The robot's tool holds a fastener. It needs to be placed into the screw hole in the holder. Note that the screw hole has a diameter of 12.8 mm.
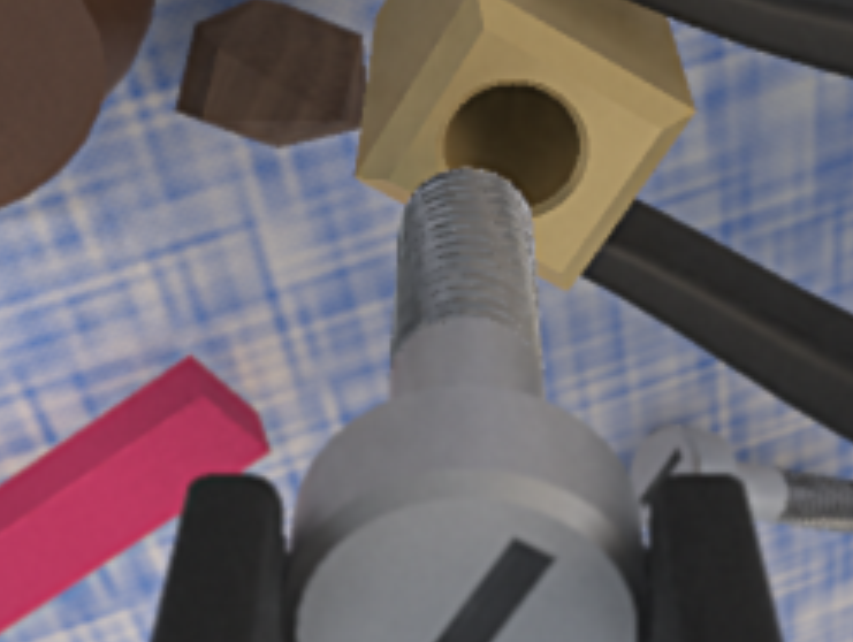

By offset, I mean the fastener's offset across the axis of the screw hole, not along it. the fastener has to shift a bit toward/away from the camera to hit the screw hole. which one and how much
toward, 2.4 mm

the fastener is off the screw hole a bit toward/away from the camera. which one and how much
away, 2.4 mm

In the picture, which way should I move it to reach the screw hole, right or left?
right

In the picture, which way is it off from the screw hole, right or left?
left

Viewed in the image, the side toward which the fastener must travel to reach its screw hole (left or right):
Right
